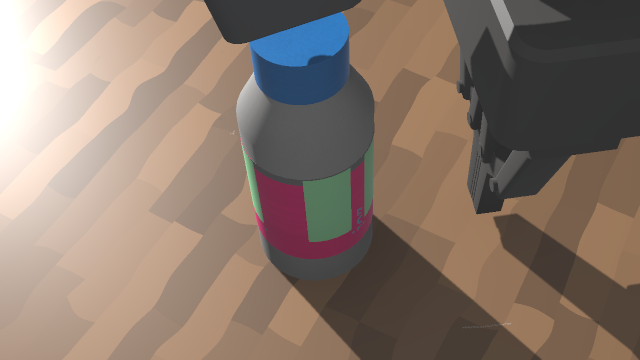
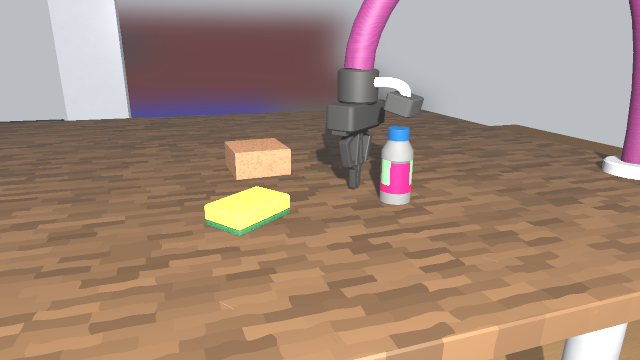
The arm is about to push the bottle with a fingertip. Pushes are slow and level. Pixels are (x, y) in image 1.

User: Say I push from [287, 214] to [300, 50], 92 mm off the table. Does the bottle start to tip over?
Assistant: Yes
